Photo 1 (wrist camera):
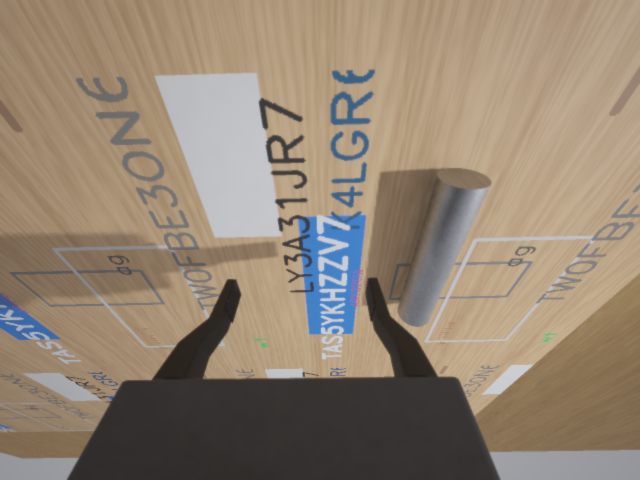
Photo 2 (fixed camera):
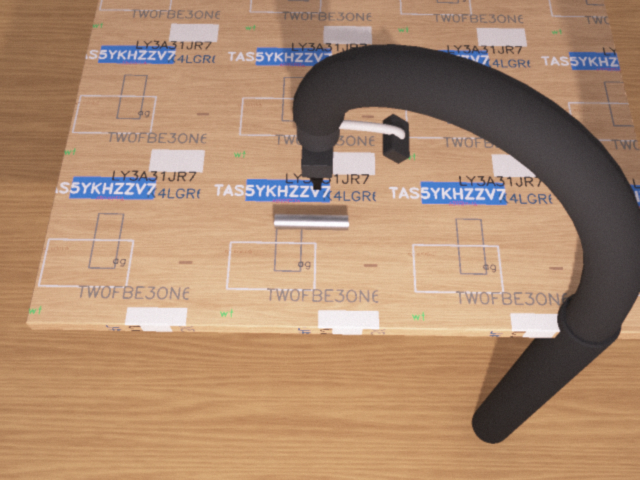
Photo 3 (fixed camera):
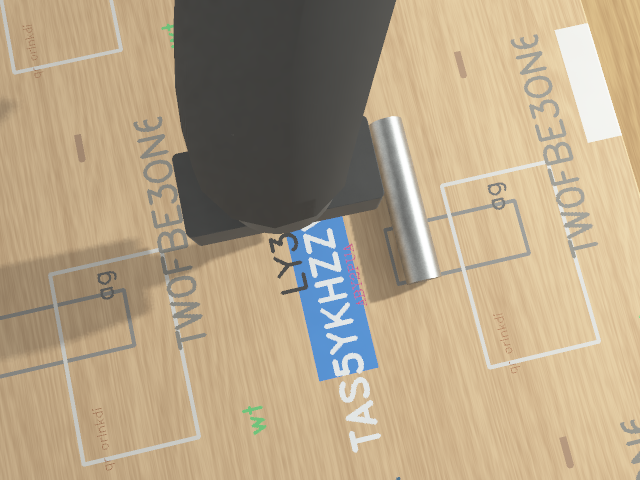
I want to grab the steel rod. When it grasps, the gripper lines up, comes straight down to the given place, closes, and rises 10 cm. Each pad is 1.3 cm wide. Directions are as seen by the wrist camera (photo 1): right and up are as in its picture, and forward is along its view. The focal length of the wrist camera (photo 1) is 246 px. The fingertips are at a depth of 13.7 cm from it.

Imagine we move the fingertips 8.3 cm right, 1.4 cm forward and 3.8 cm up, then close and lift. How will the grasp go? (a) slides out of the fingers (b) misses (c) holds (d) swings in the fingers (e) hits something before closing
c

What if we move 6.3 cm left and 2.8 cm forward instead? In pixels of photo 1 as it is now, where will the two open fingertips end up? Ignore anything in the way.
[159, 279] and [264, 278]
